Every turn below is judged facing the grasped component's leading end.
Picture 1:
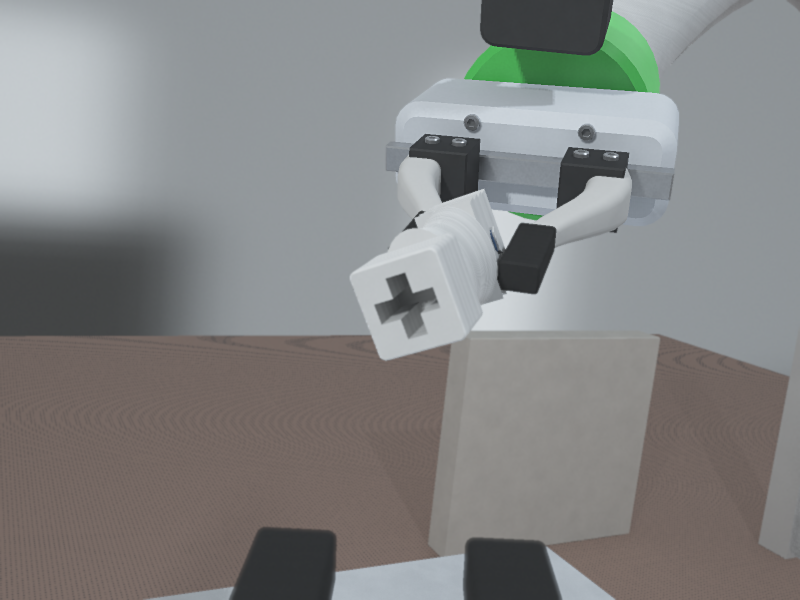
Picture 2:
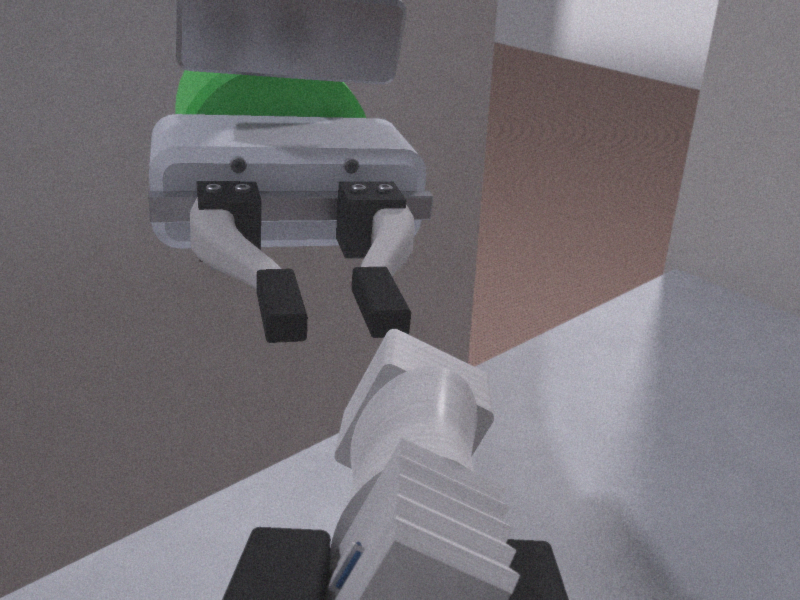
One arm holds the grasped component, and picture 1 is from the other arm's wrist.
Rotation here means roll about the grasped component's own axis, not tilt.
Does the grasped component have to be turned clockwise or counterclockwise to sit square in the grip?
Clockwise

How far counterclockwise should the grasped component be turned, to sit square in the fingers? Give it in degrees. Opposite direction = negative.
-25
